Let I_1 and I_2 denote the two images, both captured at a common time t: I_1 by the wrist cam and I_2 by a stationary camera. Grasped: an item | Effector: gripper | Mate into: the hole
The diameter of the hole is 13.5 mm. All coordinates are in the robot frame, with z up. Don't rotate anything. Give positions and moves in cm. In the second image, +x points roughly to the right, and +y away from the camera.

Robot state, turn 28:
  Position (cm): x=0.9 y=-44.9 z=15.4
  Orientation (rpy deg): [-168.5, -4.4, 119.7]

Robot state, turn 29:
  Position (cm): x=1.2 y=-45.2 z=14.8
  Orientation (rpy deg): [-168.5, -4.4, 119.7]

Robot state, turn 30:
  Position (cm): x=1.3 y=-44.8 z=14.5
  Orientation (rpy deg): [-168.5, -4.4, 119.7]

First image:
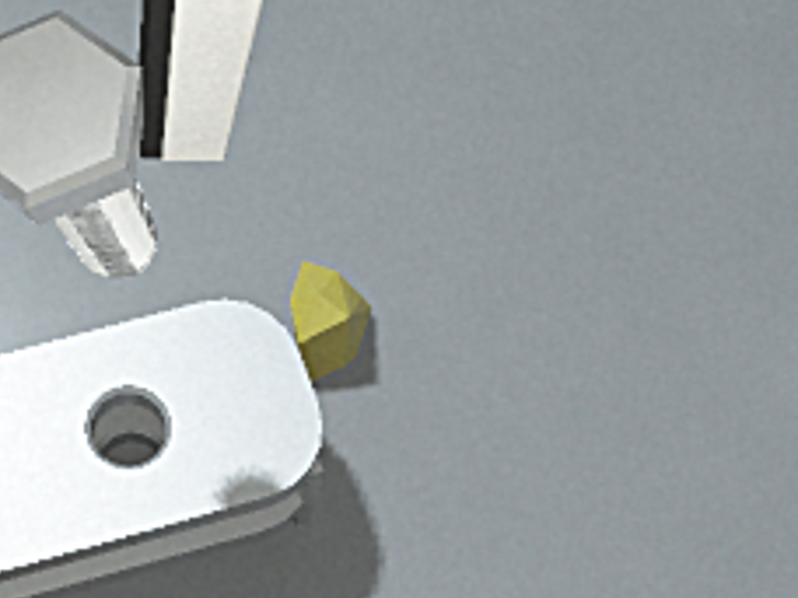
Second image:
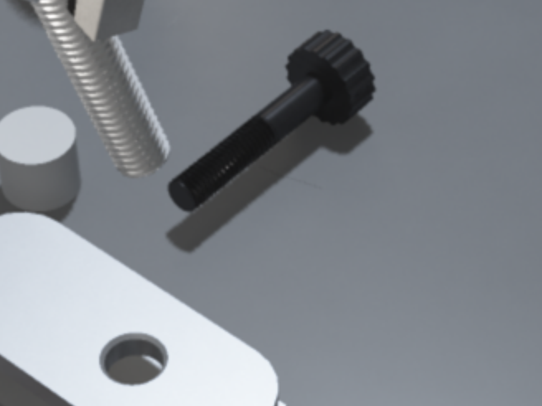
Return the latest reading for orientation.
[-168.5, -4.4, 119.7]

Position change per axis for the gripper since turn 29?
x=0.1 y=0.4 z=-0.3

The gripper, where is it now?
x=1.3 y=-44.8 z=14.5

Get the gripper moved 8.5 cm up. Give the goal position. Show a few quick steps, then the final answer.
Now at x=1.3 y=-44.8 z=14.5
Move by x=0.0 y=0.0 z=8.5
x: 1.3 + 0.0 = 1.3
y: -44.8 + 0.0 = -44.8
z: 14.5 + 8.5 = 23.0
Final answer: x=1.3 y=-44.8 z=23.0
